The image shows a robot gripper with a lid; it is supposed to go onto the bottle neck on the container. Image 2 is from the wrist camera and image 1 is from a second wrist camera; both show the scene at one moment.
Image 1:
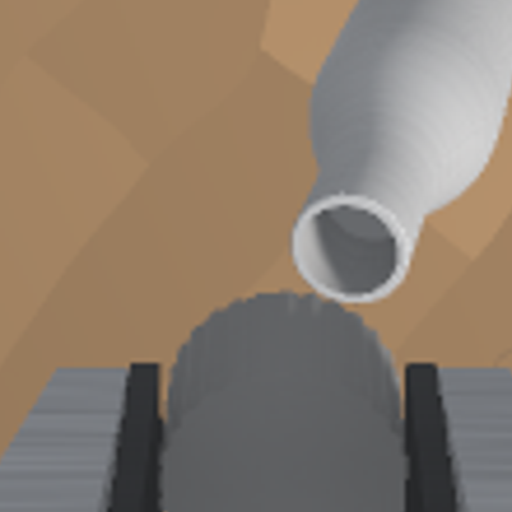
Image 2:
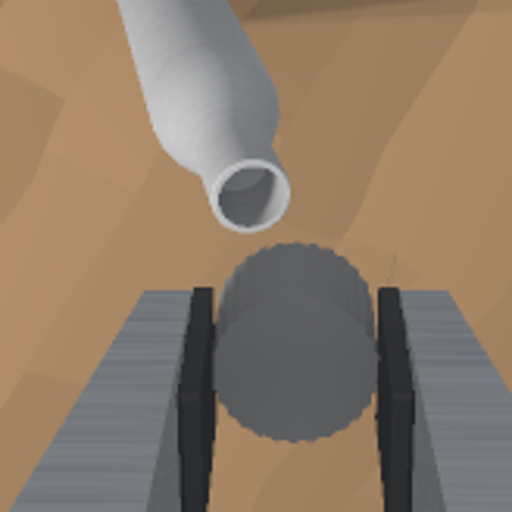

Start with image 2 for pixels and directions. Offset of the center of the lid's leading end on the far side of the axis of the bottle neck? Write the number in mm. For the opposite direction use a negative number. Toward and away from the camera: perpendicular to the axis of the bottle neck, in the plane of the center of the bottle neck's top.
+1
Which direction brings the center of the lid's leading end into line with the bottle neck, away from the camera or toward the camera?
Toward
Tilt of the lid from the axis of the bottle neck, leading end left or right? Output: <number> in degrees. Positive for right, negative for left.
+12.0
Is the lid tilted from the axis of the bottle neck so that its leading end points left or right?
Right
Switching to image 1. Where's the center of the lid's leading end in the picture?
(284, 394)
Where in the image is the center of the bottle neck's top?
(348, 250)
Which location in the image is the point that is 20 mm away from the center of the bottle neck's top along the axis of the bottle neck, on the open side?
(303, 362)
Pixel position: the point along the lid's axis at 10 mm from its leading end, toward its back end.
(284, 469)
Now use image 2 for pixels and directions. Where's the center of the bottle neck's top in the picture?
(251, 197)
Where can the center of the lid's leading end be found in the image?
(295, 311)
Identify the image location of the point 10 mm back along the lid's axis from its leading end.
(295, 362)
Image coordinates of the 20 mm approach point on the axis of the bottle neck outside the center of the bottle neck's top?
(282, 270)
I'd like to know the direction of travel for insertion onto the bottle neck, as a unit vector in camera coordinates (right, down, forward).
[-0.22, -0.29, 0.93]
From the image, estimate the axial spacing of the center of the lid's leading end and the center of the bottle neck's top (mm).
27 mm
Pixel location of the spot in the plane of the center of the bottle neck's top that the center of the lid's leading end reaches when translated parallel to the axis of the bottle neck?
(252, 206)
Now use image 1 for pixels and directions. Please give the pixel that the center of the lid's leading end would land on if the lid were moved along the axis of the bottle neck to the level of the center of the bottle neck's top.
(348, 237)
